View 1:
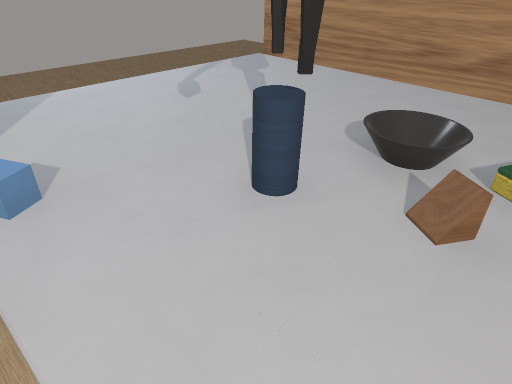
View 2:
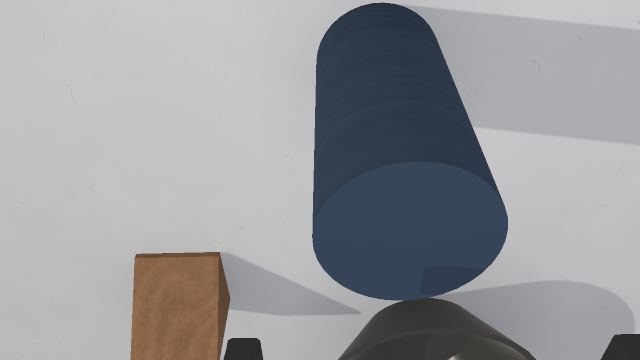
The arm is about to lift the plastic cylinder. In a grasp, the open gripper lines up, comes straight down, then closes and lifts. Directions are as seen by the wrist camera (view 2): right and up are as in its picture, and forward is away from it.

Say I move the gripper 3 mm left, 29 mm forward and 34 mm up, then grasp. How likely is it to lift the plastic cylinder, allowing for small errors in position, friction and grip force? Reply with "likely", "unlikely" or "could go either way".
likely

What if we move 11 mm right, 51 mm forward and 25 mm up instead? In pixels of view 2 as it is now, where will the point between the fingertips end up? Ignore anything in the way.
[434, 213]
